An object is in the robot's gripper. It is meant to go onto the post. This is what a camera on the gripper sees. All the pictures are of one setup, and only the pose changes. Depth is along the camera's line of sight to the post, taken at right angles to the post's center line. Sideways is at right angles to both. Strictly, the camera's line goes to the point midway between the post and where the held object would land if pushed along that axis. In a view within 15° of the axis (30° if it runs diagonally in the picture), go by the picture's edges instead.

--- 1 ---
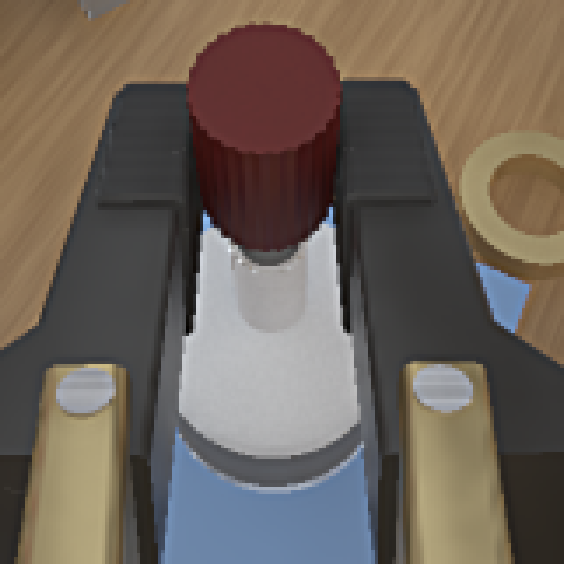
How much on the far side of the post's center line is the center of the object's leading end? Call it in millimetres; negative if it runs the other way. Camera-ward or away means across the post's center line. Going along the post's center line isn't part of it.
0.4
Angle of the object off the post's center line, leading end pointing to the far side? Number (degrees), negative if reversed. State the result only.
0
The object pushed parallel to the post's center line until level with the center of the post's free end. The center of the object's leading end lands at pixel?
[269, 232]

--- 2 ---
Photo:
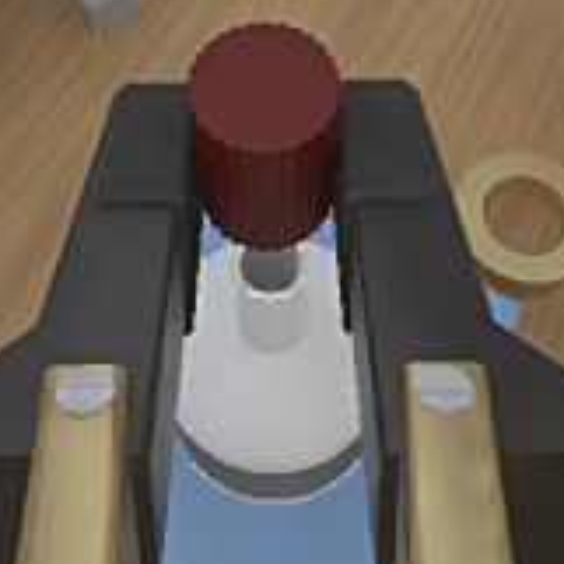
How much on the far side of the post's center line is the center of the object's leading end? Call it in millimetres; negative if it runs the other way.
0.0
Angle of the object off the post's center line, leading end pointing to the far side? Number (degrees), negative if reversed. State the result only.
0
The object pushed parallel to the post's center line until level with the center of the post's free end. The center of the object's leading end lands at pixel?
[270, 263]

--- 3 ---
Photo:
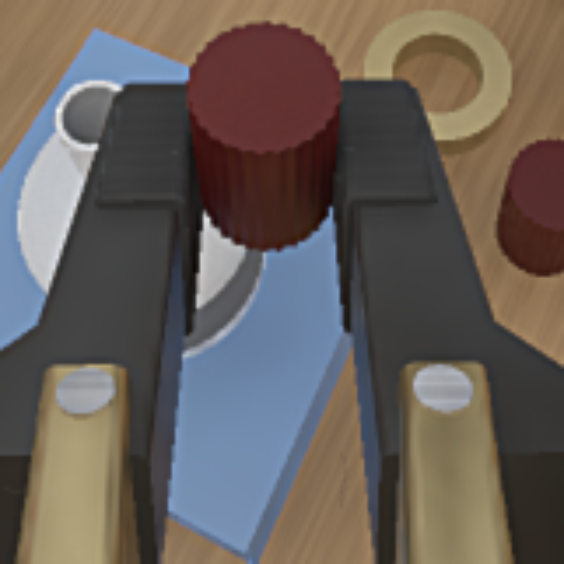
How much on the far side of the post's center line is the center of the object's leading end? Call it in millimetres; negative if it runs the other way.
-18.7
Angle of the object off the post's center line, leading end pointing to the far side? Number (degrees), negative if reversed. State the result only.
-3
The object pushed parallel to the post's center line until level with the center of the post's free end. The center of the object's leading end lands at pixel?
[268, 194]
